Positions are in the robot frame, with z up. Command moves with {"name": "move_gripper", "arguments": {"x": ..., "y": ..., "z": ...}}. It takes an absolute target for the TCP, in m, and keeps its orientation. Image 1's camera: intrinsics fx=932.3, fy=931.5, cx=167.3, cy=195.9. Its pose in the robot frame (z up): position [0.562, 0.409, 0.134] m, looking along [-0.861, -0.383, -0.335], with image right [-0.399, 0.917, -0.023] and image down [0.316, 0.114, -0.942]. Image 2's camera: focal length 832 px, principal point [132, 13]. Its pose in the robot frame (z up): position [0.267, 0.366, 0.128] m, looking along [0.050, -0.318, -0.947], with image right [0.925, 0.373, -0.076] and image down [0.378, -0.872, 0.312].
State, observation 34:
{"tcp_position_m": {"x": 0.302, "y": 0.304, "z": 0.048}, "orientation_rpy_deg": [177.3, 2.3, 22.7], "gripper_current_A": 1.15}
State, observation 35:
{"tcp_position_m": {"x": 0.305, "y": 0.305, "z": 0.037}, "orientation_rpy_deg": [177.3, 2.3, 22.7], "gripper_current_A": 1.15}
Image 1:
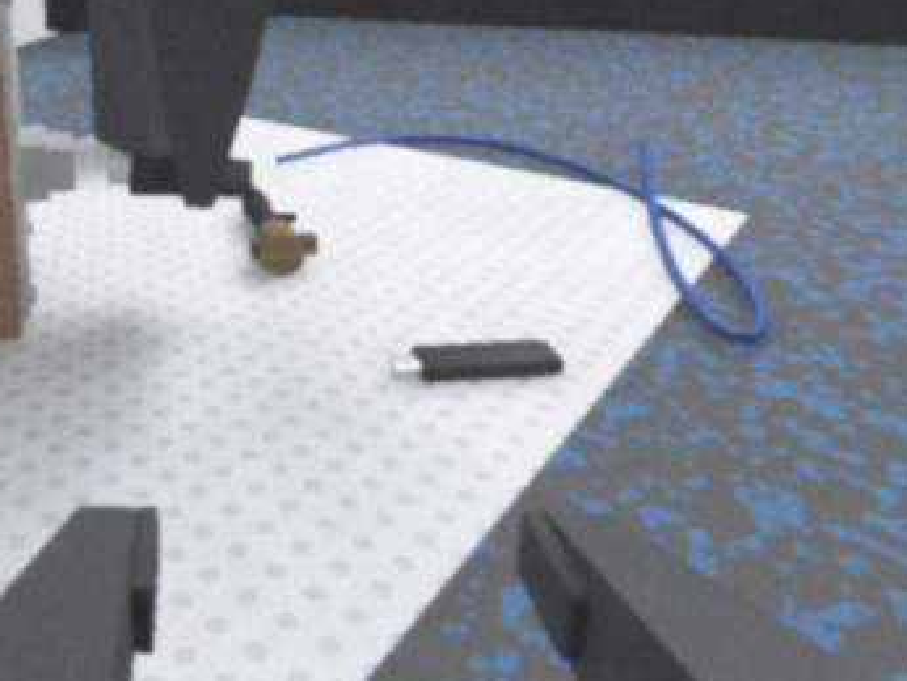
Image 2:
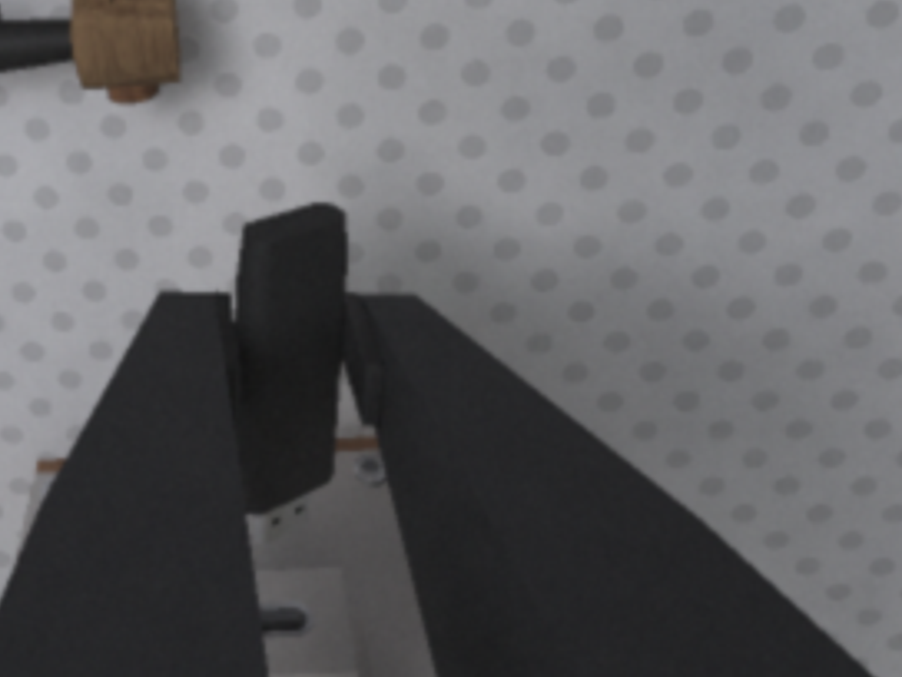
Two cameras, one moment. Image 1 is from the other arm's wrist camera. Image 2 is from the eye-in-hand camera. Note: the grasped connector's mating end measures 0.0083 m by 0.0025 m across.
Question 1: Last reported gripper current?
1.15 A
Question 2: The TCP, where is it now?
{"x": 0.305, "y": 0.305, "z": 0.037}
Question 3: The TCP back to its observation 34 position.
{"name": "move_gripper", "arguments": {"x": 0.302, "y": 0.304, "z": 0.048}}
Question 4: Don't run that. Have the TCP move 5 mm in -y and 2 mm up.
{"name": "move_gripper", "arguments": {"x": 0.305, "y": 0.300, "z": 0.039}}
